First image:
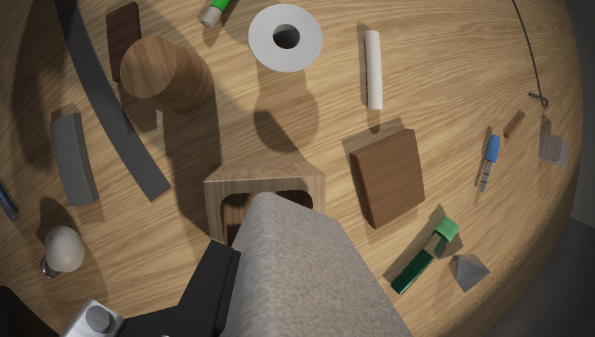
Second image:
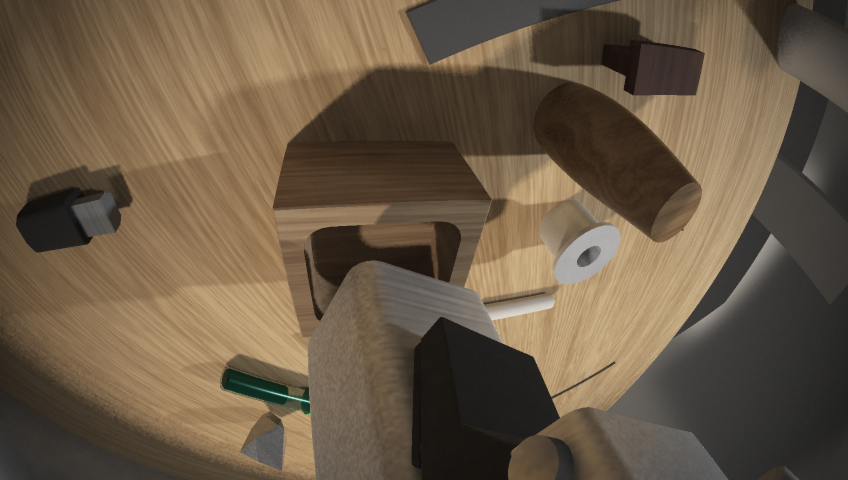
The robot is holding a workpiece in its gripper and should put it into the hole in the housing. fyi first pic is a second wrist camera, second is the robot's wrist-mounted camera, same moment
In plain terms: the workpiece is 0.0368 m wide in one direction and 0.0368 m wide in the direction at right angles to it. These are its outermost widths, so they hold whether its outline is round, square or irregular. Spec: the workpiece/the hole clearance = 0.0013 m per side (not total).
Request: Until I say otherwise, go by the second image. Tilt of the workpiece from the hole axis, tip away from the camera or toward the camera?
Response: away
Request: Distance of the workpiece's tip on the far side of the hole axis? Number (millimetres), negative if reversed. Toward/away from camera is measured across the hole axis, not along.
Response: 4.5
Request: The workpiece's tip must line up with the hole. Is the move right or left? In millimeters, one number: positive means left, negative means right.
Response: 0.2
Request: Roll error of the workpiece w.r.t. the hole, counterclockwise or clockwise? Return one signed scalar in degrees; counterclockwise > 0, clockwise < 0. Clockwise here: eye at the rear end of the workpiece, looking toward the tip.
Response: -26
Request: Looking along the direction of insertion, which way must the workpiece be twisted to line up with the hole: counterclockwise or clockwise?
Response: counterclockwise
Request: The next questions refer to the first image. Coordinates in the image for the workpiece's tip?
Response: (283, 245)
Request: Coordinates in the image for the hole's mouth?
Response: (268, 234)
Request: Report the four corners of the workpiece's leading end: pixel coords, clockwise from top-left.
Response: (258, 186), (345, 223), (303, 289), (223, 264)
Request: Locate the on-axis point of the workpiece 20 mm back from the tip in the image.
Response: (288, 278)
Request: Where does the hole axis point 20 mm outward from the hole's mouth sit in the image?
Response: (275, 260)
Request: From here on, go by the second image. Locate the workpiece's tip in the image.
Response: (392, 326)
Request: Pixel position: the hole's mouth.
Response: (382, 280)
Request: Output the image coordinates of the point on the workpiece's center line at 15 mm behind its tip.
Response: (404, 376)
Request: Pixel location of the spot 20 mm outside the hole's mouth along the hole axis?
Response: (395, 344)
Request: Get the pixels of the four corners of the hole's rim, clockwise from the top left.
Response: (300, 228), (466, 220), (439, 315), (317, 327)
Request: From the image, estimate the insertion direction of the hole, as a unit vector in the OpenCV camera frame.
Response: [-0.23, -0.66, 0.71]
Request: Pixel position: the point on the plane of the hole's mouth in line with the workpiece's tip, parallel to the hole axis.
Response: (385, 290)
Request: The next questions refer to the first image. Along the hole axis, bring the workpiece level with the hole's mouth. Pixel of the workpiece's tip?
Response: (278, 231)
